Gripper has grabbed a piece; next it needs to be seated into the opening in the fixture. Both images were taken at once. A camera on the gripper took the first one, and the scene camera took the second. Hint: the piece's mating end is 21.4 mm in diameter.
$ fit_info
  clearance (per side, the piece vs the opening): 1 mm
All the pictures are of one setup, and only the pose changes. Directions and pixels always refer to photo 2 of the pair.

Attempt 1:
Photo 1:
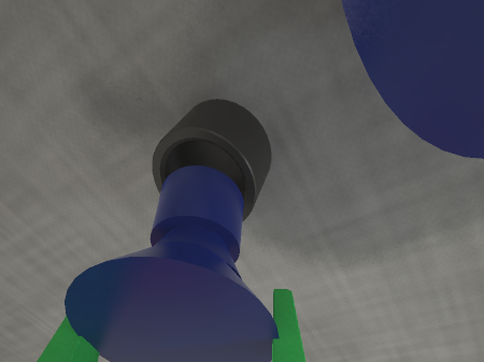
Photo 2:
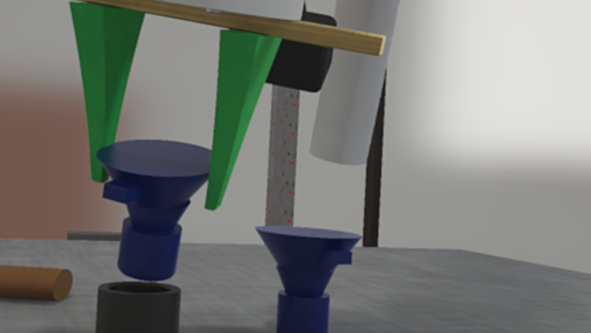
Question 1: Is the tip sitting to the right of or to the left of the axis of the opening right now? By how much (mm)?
2 mm right

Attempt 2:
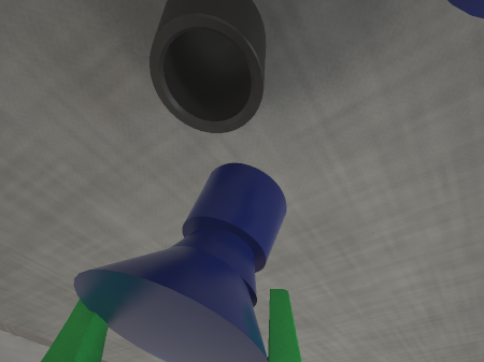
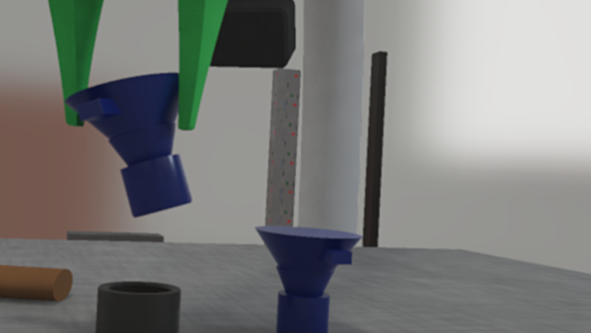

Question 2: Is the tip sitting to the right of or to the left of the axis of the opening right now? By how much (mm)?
7 mm right

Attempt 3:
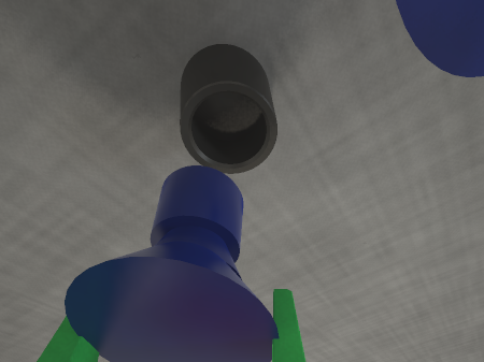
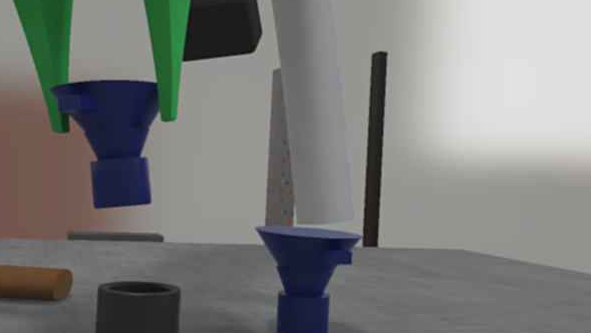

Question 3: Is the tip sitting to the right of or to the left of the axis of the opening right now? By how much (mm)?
8 mm left

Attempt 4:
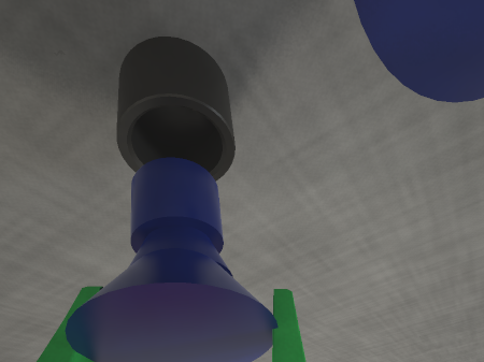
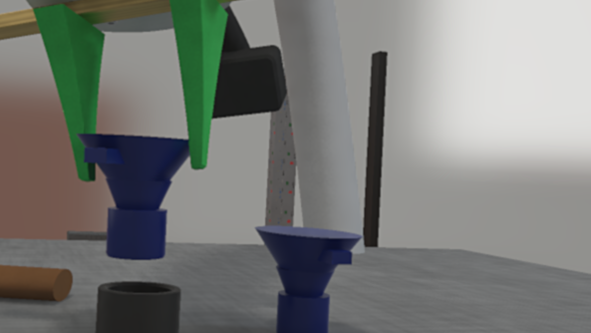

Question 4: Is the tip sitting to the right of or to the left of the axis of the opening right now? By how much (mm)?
2 mm left
